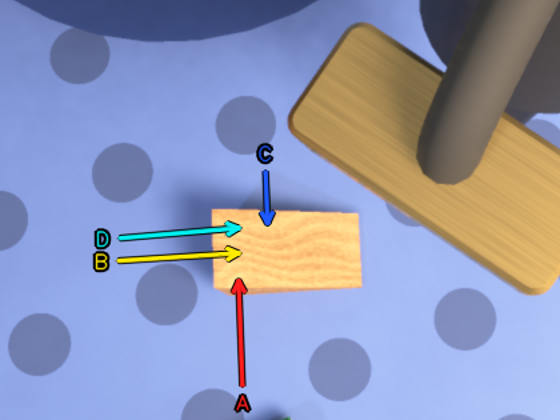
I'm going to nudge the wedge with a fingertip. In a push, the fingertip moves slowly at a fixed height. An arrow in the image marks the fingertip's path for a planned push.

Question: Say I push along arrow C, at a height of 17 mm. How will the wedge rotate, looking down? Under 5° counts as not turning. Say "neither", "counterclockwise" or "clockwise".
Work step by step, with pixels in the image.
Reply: The push goes from (265, 172) to (267, 223).
In the image, it goes mostly down.
The center of mass is at (272, 252).
The push's line passes through the center of mass.
Pushing down, through the center of mass, slides it with almost no turn.
Answer: neither
